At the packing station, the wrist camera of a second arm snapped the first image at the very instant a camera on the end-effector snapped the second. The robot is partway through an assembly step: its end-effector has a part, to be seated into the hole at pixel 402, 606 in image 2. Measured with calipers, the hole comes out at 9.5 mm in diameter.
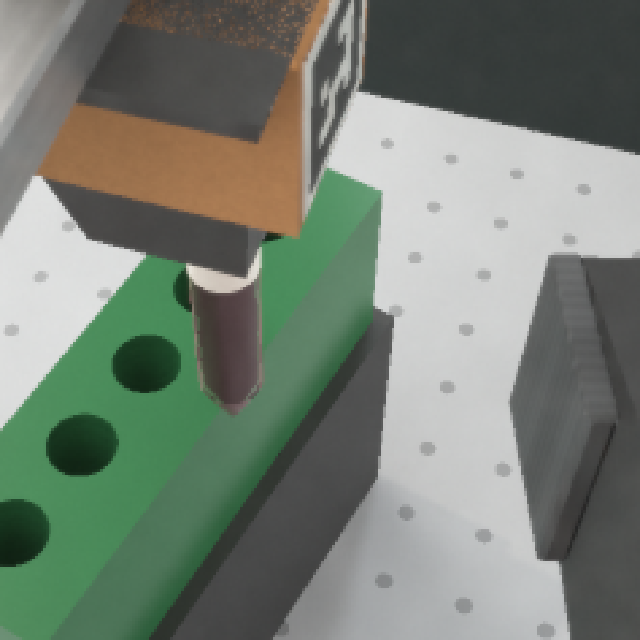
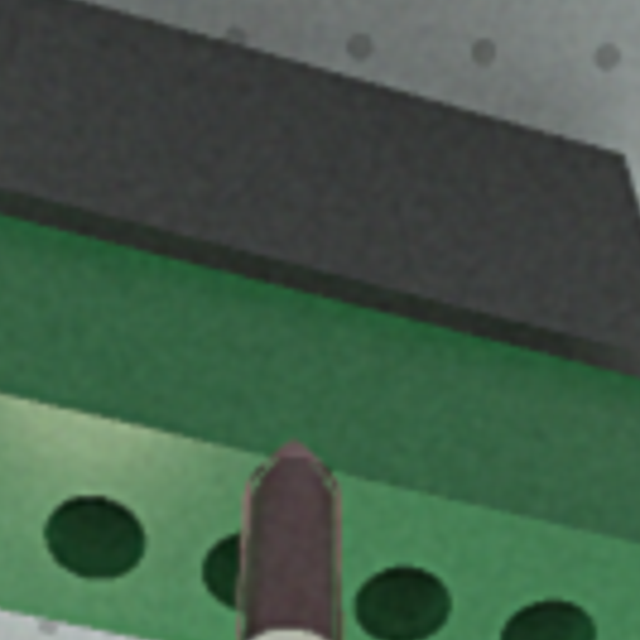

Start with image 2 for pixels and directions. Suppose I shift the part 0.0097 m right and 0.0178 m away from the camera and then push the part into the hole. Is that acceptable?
Yes. It's already straight, so go ahead.
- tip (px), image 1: [233, 409]
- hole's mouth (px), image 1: [81, 444]
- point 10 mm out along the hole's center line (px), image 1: [71, 402]
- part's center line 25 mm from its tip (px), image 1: [225, 292]
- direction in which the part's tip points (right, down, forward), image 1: [0.05, 0.56, 0.83]
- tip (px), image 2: [293, 450]
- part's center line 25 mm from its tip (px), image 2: [289, 629]
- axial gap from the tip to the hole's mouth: 0.0006 m
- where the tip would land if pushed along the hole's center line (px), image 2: [293, 446]
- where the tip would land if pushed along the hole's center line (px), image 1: [233, 411]
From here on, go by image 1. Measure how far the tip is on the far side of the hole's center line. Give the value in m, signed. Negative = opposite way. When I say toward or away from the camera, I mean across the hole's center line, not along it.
+0.0015
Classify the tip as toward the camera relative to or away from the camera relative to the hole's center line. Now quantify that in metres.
away, 0.0015 m
